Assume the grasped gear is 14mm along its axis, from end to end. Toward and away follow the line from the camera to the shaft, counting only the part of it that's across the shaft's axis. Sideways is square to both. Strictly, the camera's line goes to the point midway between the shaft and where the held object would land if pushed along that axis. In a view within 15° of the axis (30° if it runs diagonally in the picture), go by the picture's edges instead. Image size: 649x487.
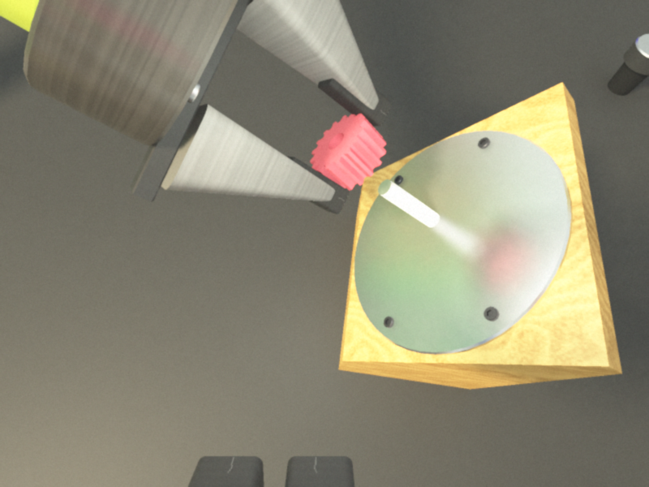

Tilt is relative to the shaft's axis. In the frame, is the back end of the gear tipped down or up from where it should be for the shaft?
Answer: up

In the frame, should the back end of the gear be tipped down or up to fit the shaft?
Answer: down

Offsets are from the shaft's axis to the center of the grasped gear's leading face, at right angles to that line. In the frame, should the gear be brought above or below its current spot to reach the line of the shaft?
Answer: Below
